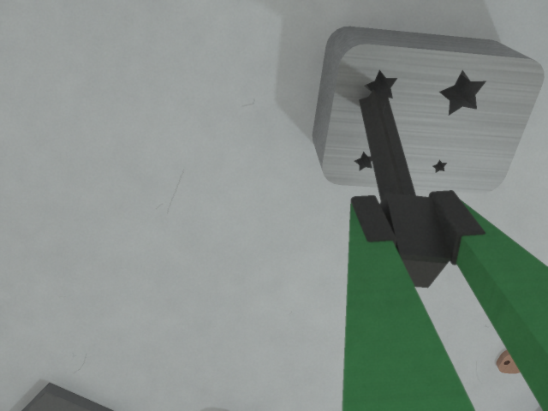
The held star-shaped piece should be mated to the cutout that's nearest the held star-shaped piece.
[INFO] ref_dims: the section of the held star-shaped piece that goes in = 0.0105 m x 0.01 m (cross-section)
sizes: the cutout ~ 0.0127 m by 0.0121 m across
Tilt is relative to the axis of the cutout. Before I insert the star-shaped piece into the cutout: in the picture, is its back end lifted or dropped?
Dropped
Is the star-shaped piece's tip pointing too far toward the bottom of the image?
No
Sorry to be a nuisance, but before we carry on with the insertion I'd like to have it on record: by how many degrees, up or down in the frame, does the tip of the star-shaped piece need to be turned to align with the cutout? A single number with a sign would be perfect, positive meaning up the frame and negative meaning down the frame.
-18°
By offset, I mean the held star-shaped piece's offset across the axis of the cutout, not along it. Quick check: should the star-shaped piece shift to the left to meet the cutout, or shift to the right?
It should shift to the right.
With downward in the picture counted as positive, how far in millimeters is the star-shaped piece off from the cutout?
+4.3 mm
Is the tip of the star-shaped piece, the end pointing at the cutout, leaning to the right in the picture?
Yes
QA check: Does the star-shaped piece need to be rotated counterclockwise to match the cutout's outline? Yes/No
Yes
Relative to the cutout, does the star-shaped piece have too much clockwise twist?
Yes.
